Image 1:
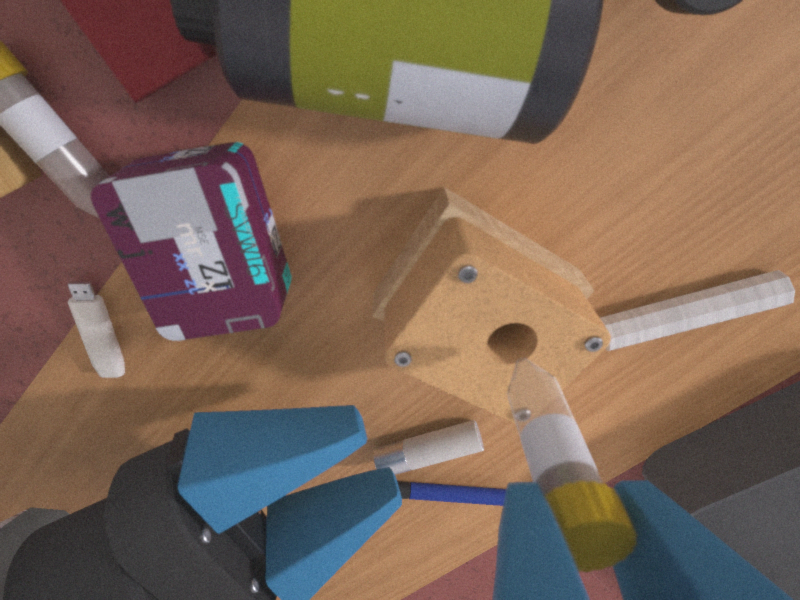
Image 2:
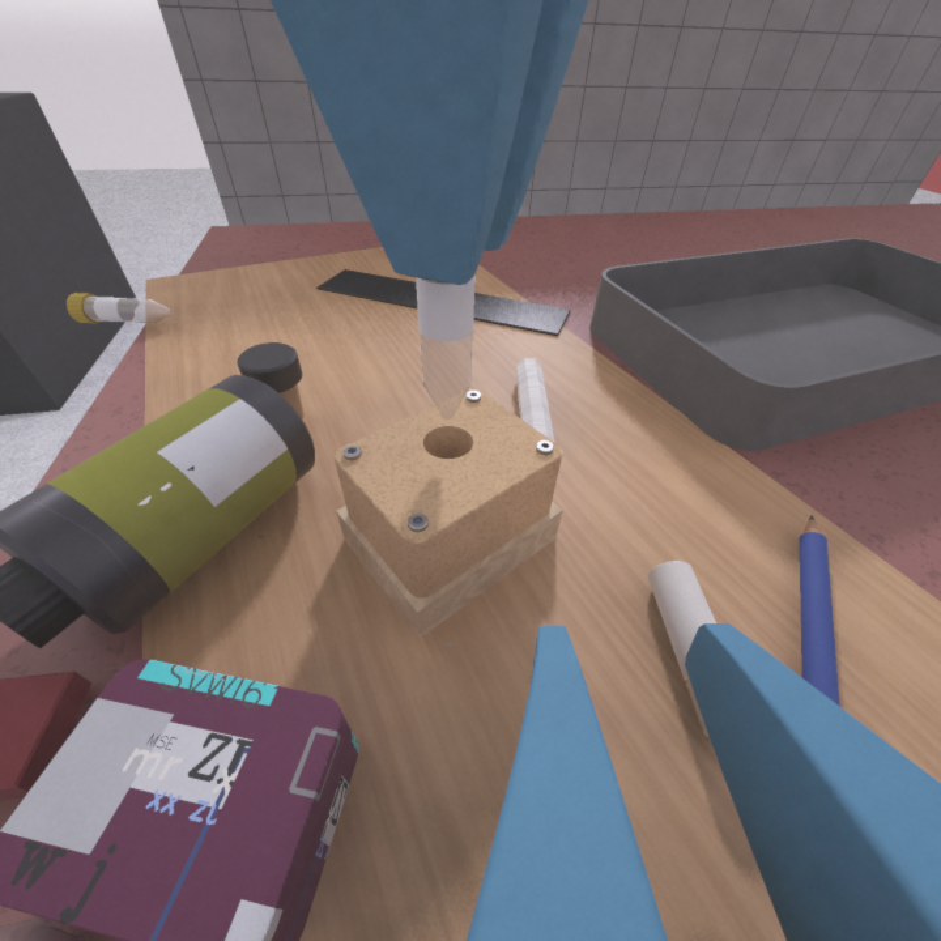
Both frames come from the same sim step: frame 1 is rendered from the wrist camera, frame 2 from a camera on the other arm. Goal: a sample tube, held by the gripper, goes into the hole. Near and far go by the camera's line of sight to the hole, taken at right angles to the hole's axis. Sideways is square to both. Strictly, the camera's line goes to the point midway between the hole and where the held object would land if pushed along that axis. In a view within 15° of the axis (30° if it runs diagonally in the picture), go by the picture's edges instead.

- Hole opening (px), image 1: (512, 344)
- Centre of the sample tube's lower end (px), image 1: (522, 362)
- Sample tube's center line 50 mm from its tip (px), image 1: (578, 512)
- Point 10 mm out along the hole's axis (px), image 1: (519, 364)
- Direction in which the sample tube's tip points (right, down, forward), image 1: [-0.02, -0.54, 0.84]
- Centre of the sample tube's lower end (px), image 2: (447, 415)
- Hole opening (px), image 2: (448, 441)
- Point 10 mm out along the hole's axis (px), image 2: (448, 416)
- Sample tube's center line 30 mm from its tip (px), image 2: (446, 322)
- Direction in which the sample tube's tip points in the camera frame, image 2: [-0.02, 0.71, 0.70]
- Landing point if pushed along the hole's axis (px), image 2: (447, 440)
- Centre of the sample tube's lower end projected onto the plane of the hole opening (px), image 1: (514, 342)
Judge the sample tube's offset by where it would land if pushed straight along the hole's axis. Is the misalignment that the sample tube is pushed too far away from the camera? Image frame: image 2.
Yes
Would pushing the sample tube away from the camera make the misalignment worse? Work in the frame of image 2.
Yes
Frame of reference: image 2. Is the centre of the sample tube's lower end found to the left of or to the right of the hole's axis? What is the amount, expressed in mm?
0 mm
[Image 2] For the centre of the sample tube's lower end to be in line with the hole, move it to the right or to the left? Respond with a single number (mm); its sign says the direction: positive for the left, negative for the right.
0
